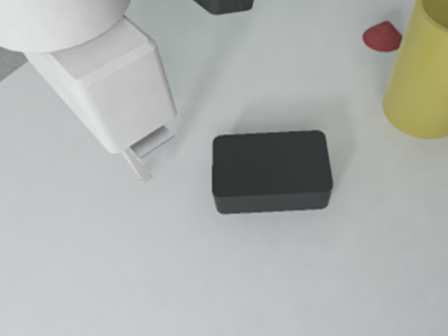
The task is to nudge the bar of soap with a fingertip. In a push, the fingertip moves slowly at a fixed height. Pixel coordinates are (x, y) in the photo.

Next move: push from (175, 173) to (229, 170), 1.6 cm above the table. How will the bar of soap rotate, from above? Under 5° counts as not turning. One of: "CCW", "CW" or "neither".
neither
